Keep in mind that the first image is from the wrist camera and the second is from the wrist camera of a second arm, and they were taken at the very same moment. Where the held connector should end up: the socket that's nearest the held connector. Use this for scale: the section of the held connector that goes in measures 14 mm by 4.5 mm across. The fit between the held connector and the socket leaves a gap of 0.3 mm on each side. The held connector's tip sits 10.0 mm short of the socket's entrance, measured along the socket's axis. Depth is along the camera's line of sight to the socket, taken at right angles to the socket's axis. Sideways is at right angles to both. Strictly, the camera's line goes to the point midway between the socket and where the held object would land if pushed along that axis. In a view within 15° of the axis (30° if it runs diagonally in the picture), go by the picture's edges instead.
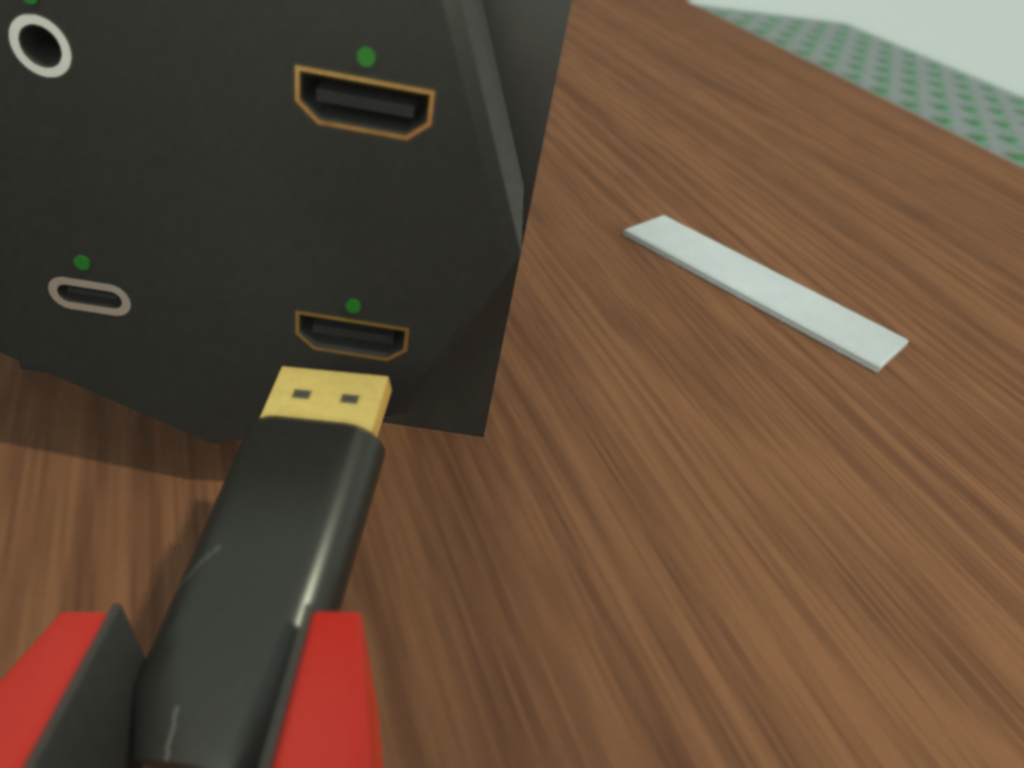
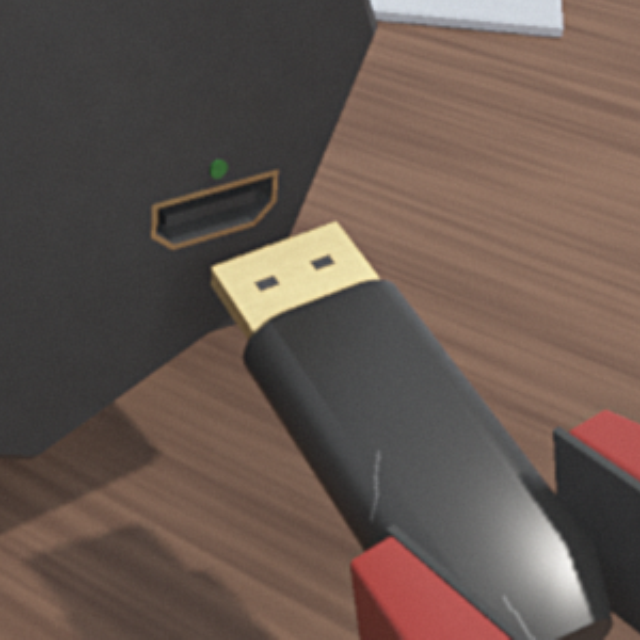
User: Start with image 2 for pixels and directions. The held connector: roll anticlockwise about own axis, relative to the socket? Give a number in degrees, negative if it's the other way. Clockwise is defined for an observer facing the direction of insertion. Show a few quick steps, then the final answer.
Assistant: Across its tip, its midline runs from (210,280) to (333,234)
Matched to the socket, that would run from (211,272) to (331,242)
So it's rolled about 10° anticlockwise
=> 10
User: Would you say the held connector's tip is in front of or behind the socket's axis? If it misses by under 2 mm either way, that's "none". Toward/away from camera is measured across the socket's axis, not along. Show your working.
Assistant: Image 2: tip at (272,257), socket at (215,212)
Image 1: tip at (338,381), socket at (351,337)
Let g be the gap along the axis, d the offset away from image 2's camera, and s the offset downward in image 2
s ≈ -0.2 mm
In image 2 it looks 7.3 mm out along the axis: 0.71 g + 0.71 d = 7.3
In image 1 it looks 0.3 mm across the axis (right is positive): 0.84 d - 0.55 s = 0.3
Solving: g = 10.1 mm, d = 0.2 mm
=> none
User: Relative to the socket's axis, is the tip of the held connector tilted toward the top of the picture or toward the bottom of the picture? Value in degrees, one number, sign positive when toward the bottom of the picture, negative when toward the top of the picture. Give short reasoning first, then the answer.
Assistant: Tip at (272,257)
30 mm back along its center line: (439,494)
If it were straight, that would be at (476,425)
The difference has a component of 77.9 px toward the bottom of the picture
At about 11.49 px/mm, that's 77.9 / 11.49 = 6.8 mm
Its rear end leans asin(6.8 / 30) = 13° that way, so its tip points toward the top of the picture
=> -13
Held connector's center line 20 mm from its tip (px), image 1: (289,517)
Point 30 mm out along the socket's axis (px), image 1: (297,491)
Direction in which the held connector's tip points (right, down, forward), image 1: [0.14, -0.77, 0.62]
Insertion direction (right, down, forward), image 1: [0.03, -0.61, 0.80]
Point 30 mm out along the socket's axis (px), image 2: (397,363)
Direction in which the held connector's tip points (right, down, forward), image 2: [-0.37, -0.61, 0.70]
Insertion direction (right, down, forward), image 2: [-0.45, -0.38, 0.81]
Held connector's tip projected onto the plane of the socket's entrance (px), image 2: (217,212)
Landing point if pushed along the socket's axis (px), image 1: (354,338)
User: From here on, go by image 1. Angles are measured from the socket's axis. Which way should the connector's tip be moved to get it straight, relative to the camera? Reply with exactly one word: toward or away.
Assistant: away
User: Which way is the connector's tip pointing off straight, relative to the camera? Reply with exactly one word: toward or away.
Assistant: toward
